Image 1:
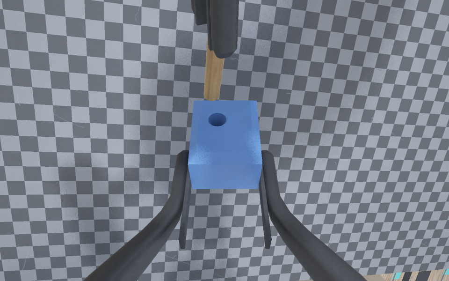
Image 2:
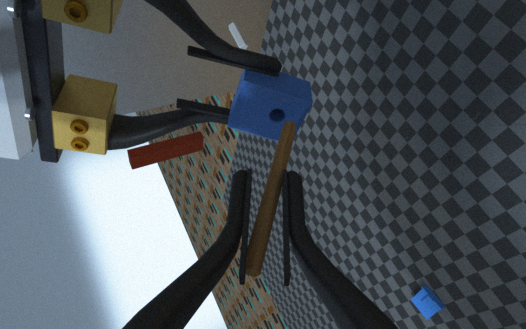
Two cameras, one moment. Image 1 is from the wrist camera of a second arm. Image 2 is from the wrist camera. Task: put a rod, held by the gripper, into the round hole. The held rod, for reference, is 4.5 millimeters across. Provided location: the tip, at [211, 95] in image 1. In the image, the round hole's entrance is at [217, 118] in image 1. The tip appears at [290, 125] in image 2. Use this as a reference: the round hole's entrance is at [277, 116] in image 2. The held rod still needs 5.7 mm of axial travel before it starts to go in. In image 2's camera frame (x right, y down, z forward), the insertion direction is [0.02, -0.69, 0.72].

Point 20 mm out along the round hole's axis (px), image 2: [277, 154]
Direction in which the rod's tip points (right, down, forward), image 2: [0.22, -0.70, 0.67]
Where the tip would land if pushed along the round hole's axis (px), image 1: [212, 109]
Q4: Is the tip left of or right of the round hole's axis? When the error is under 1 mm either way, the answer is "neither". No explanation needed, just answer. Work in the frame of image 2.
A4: Right
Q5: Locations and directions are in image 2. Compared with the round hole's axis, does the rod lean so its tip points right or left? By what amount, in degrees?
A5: Right, 11°
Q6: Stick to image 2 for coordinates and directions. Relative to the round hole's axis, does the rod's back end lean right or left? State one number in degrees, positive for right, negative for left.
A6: -11
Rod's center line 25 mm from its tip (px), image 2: [275, 180]
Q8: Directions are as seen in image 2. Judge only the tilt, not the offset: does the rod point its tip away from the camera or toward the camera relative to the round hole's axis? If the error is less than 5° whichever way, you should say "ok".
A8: ok
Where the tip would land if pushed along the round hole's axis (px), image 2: [289, 115]
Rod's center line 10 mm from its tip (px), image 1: [213, 72]
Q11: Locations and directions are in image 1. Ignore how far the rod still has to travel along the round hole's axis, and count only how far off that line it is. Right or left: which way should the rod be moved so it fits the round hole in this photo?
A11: right
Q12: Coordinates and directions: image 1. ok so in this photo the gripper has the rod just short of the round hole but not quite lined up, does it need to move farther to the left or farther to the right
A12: farther to the right
